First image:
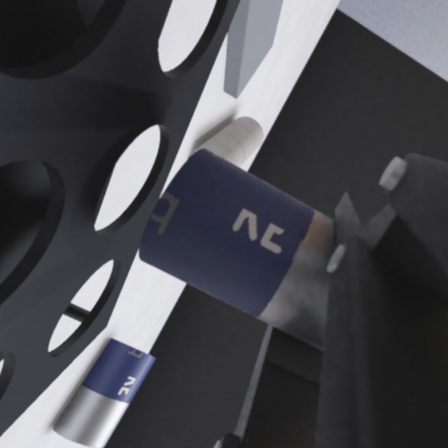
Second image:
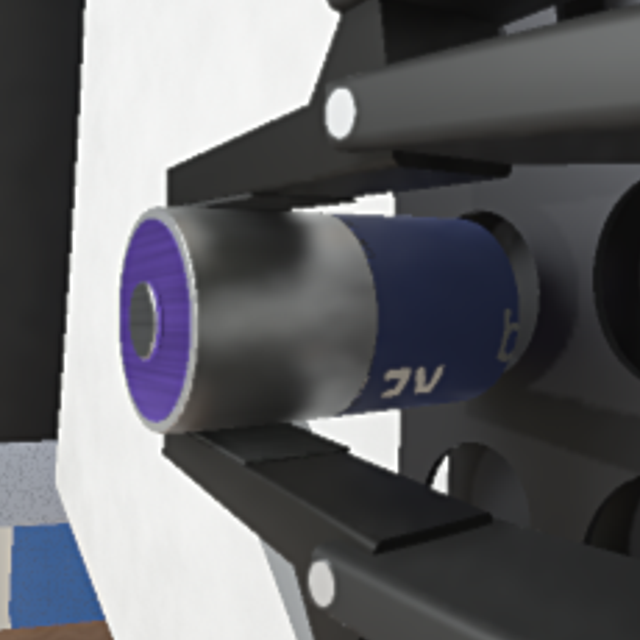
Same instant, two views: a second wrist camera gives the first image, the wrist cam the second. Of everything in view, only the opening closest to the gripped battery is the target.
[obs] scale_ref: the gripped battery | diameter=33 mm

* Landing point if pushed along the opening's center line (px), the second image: [501, 307]
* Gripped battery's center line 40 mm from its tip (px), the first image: [310, 275]
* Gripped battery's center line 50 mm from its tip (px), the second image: [217, 318]
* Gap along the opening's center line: 13.5 mm
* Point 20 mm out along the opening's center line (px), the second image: [406, 296]
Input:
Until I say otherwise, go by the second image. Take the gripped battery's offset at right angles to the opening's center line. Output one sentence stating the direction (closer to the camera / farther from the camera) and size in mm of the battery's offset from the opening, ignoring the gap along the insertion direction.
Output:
The battery is 6.8 mm closer to the camera.
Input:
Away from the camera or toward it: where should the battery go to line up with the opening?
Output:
Away from it
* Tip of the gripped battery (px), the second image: [455, 310]
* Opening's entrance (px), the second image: [477, 294]
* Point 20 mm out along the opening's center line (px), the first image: [202, 216]
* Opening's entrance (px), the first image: [135, 181]
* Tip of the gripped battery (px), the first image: [174, 204]
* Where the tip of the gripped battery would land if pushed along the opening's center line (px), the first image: [125, 178]
